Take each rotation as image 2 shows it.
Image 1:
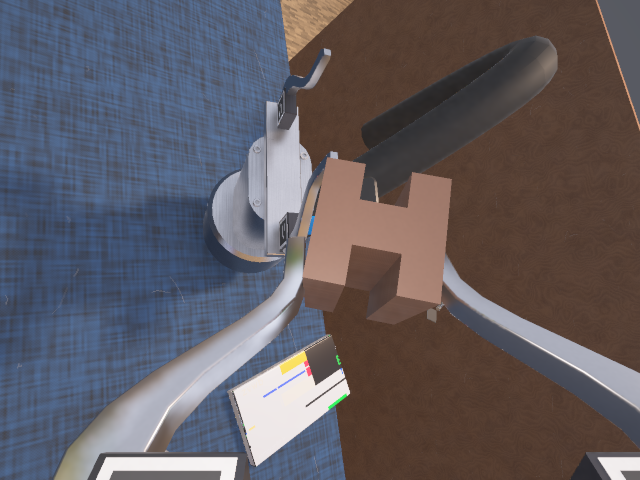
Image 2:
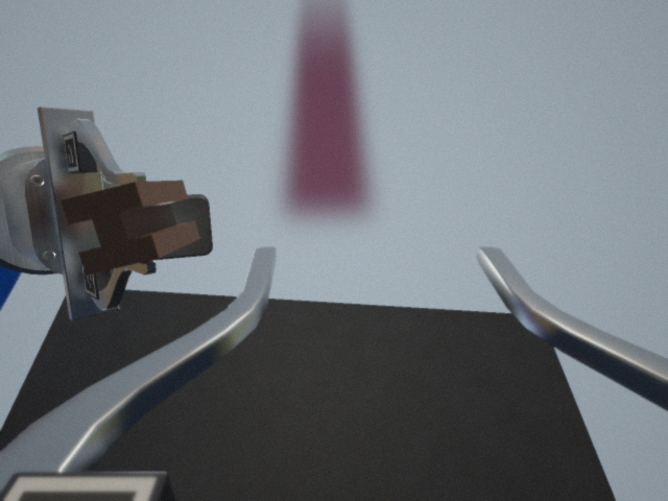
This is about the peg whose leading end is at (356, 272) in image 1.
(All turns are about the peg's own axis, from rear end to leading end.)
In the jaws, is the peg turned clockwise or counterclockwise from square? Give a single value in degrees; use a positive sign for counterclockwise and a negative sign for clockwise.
11.2

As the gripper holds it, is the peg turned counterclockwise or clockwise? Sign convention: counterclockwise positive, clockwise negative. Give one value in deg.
11.2
